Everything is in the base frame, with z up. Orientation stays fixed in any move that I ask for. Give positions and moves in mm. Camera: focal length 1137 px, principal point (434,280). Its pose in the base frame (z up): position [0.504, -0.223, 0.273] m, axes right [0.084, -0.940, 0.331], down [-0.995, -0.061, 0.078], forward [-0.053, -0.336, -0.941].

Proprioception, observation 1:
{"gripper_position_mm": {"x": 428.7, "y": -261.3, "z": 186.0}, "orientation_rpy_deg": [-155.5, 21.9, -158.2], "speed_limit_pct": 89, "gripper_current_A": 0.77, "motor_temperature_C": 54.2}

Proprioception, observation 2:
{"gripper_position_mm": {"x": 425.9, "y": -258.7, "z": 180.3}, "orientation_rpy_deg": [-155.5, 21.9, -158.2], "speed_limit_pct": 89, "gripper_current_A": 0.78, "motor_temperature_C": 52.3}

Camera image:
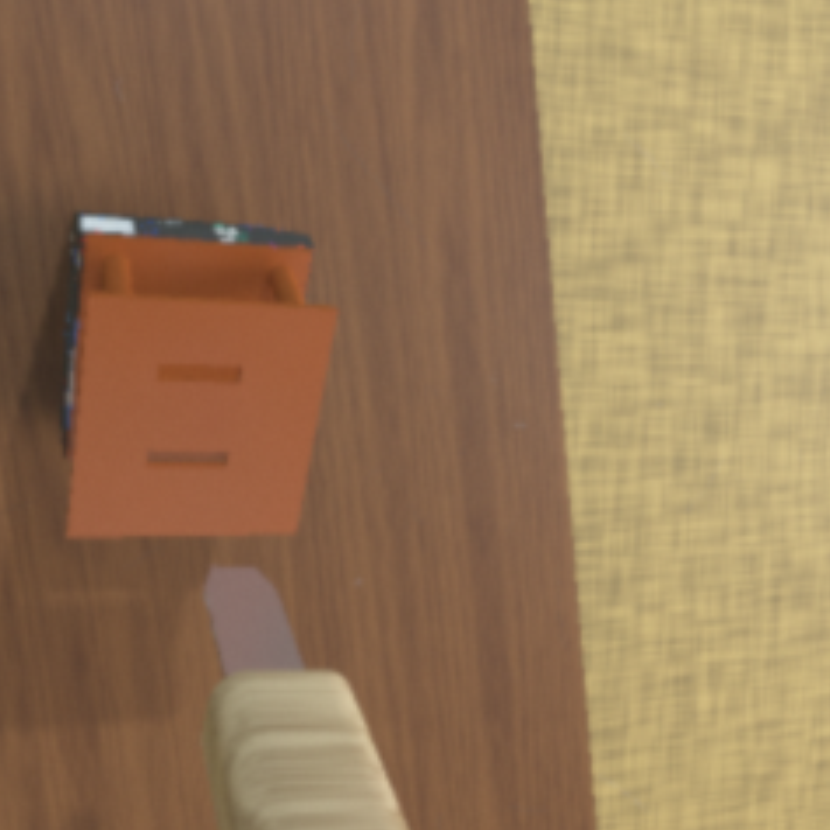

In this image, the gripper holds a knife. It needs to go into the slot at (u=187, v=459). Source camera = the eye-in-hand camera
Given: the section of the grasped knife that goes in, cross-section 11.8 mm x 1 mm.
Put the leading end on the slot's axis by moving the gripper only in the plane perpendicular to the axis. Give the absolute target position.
{"x": 434.5, "y": -251.6, "z": 183.7}
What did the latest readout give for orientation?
[-155.5, 21.9, -158.2]
